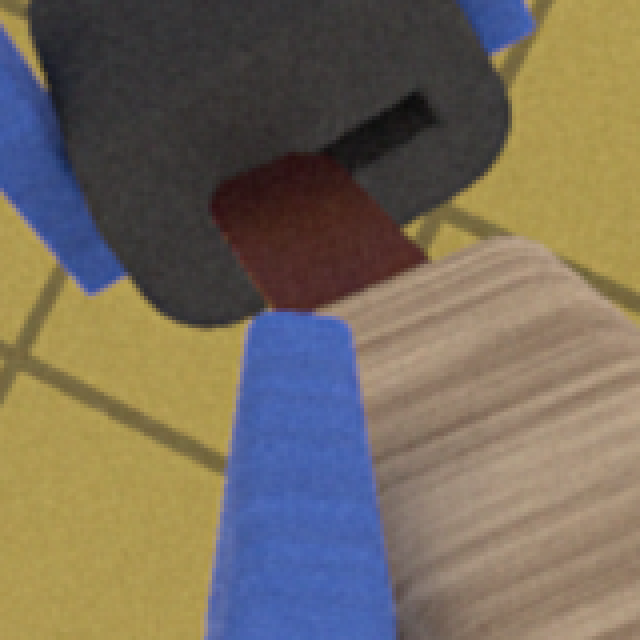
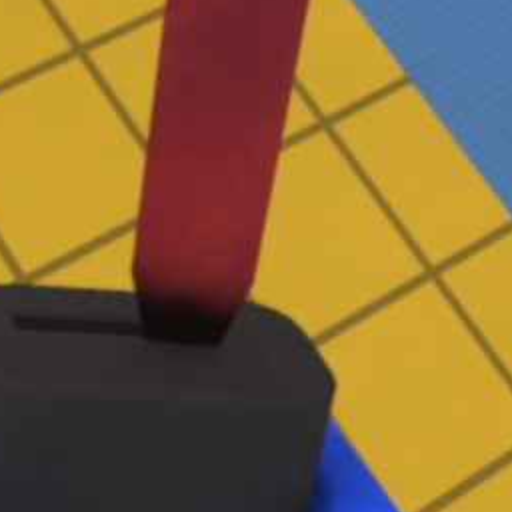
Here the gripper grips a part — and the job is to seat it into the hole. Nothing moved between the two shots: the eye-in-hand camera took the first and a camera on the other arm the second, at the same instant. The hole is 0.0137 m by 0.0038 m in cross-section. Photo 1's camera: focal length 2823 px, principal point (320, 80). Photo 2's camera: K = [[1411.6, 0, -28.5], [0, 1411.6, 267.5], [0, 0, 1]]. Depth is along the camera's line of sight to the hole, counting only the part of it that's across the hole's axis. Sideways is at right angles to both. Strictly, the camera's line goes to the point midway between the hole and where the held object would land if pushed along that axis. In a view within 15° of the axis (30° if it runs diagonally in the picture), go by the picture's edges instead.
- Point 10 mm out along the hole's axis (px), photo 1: (390, 200)

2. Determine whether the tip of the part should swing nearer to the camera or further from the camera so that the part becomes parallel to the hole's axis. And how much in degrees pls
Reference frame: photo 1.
14.6° nearer

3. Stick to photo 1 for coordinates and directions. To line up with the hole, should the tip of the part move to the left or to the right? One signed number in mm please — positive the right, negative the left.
8.7
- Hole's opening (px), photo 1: (362, 149)
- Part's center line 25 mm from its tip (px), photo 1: (306, 229)
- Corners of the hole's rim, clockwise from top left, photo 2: (13, 310), (152, 318), (159, 335), (17, 327)
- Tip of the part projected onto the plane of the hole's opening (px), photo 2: (180, 345)
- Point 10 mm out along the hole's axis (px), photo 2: (100, 226)
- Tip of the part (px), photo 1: (257, 169)

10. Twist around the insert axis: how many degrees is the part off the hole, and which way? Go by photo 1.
10.2°, clockwise
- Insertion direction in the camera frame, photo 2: [-0.10, 0.92, 0.39]

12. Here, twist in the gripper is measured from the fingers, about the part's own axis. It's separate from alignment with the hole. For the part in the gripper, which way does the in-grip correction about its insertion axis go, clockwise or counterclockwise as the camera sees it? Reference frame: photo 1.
clockwise

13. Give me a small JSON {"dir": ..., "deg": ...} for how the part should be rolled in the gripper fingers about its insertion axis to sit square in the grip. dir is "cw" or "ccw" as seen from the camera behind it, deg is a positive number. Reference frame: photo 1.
{"dir": "cw", "deg": 27.8}
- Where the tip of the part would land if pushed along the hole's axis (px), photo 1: (256, 167)
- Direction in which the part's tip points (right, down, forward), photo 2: [-0.03, 0.79, 0.61]
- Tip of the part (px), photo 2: (181, 342)
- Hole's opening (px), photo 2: (85, 322)
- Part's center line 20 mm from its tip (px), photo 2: (210, 163)
